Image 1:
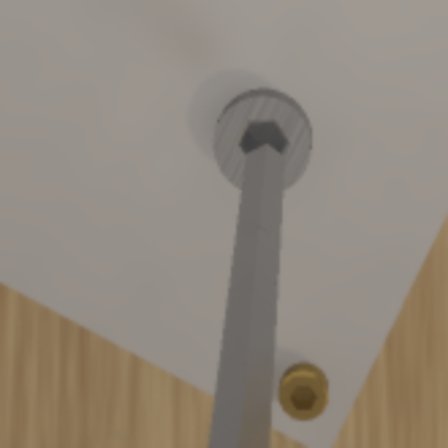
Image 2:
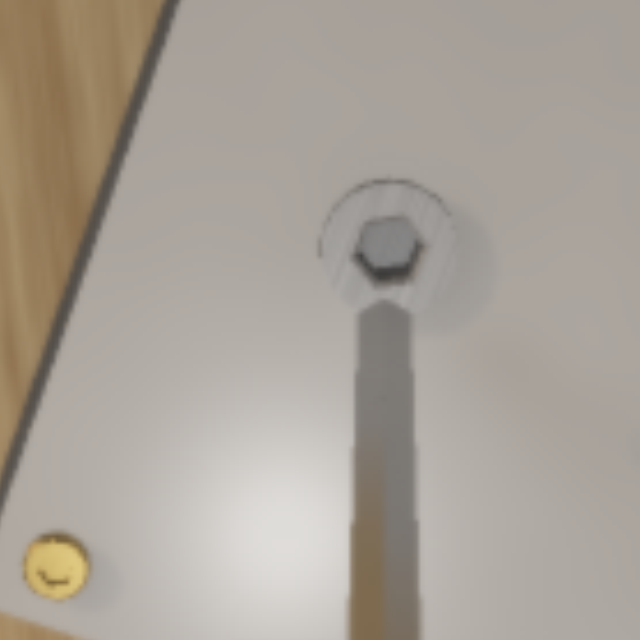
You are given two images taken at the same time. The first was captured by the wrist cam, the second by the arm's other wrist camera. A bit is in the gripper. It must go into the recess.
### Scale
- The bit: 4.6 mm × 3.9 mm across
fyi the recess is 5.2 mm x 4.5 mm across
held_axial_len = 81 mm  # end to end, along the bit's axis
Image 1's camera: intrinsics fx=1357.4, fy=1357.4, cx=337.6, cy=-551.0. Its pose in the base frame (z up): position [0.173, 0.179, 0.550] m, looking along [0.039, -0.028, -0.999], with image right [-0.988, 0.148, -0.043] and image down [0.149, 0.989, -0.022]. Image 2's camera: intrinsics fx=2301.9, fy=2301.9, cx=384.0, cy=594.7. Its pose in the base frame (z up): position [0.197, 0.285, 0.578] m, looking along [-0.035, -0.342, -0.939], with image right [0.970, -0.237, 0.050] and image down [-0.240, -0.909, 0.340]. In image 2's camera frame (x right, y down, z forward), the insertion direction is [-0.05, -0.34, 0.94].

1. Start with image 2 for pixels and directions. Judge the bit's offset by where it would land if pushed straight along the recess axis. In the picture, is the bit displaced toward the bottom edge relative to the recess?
Yes
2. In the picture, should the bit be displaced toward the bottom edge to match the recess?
No
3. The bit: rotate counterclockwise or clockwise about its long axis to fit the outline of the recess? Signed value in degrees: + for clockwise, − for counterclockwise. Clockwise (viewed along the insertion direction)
+21
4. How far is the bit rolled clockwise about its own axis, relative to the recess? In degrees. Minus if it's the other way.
-21
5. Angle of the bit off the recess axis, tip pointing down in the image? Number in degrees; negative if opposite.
-7
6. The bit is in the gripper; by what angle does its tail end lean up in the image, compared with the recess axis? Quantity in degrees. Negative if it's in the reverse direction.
-7
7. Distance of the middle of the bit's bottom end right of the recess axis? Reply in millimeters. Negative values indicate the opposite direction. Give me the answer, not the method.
-1.0
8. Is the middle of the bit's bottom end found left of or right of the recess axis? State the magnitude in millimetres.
1.0 mm left
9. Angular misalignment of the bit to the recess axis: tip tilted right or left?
Right
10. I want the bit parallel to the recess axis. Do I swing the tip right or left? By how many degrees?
3° left
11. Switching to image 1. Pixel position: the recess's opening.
(262, 145)
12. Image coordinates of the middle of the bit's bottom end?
(264, 166)
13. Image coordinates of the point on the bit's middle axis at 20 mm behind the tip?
(256, 256)
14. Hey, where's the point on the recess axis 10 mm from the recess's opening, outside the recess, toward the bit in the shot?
(252, 194)
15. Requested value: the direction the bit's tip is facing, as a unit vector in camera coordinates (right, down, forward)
[-0.02, 0.14, 0.99]
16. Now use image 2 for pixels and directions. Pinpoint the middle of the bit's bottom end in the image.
(384, 326)
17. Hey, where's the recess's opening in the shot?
(390, 251)
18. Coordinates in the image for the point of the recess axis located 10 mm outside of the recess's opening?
(397, 279)
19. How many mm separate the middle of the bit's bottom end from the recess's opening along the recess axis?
10.8 mm
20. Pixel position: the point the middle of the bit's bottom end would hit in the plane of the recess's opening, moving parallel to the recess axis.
(377, 294)
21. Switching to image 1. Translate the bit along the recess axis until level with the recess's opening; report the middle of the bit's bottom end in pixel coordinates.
(274, 116)
